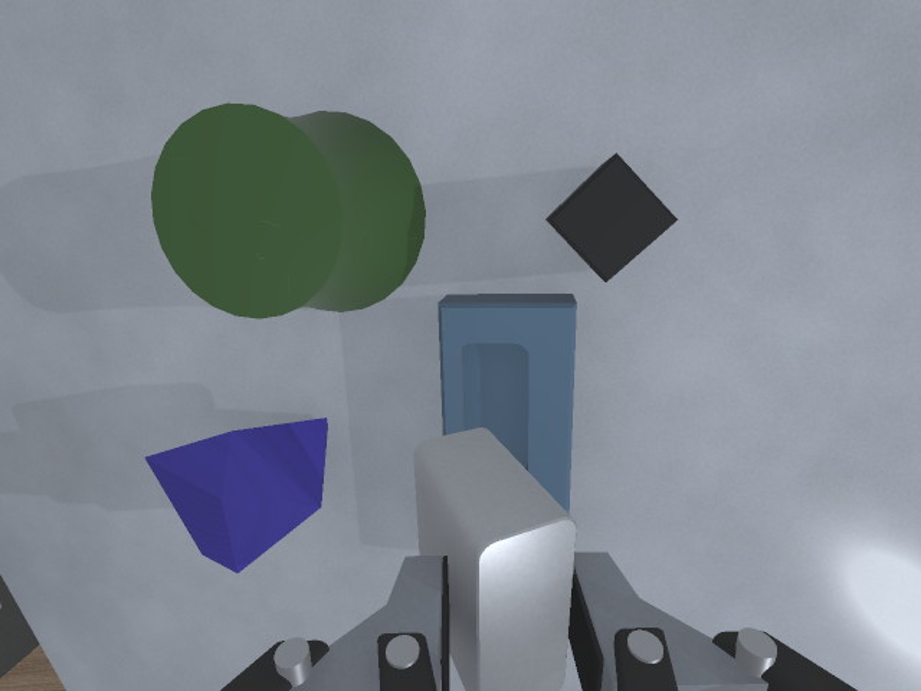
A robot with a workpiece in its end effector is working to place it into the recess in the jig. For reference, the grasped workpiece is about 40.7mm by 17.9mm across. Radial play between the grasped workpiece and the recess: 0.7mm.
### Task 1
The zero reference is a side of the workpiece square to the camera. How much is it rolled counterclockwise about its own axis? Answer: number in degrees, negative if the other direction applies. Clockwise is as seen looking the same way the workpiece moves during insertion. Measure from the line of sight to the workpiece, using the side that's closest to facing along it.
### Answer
-24
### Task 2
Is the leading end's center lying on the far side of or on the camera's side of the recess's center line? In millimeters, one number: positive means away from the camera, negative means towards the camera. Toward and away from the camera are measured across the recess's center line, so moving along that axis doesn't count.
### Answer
11.2
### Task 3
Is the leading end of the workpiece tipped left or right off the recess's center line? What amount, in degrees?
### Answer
Left, 32°
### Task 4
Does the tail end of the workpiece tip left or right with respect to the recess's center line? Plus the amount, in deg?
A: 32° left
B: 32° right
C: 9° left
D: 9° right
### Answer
B
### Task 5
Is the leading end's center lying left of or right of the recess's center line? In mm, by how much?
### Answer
Left, 3.5 mm
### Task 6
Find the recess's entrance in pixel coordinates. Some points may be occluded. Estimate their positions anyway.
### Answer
[493, 415]
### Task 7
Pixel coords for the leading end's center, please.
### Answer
[455, 512]
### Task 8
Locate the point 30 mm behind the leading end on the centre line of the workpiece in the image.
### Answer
[521, 620]
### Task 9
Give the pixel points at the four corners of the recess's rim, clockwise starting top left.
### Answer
[457, 342], [529, 343], [527, 484], [461, 480]
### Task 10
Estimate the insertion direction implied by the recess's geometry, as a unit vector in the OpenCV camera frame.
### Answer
[0.17, -0.25, 0.95]
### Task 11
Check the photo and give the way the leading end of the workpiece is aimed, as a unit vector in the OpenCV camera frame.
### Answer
[-0.37, -0.30, 0.88]
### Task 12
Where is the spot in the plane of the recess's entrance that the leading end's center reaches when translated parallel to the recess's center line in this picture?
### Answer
[473, 447]
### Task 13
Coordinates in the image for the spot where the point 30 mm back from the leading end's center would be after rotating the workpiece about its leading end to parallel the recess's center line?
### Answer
[425, 619]
